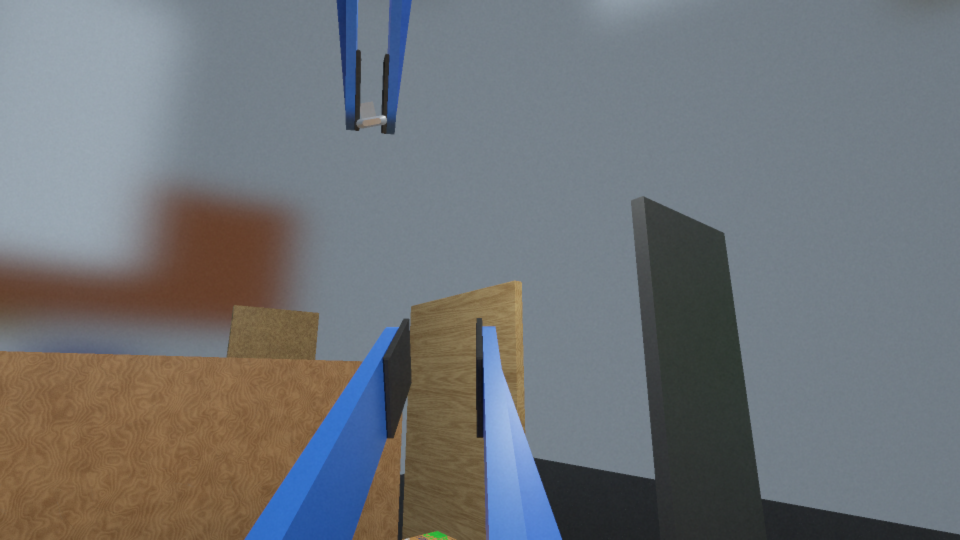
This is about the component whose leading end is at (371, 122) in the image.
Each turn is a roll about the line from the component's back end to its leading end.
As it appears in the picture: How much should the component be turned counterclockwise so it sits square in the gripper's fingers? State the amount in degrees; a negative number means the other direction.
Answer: -15
